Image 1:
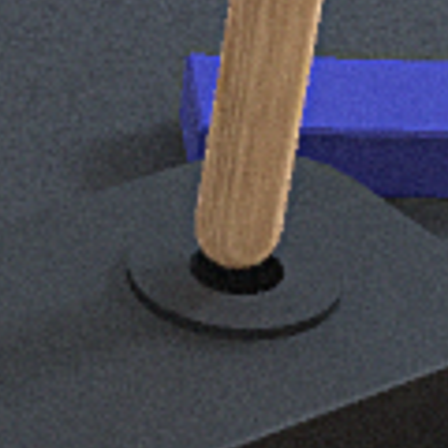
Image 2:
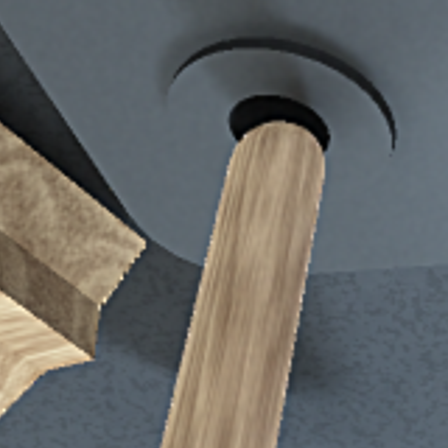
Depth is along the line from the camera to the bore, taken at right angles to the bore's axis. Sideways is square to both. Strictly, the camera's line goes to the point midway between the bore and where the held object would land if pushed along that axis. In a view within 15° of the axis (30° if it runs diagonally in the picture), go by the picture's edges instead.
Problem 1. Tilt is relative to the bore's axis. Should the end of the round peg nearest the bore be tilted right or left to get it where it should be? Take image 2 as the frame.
right
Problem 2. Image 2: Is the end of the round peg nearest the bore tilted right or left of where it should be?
left
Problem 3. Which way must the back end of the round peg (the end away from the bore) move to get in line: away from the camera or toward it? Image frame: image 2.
Toward it
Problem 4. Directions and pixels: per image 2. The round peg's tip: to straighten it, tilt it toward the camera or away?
Away, by 3.7°.
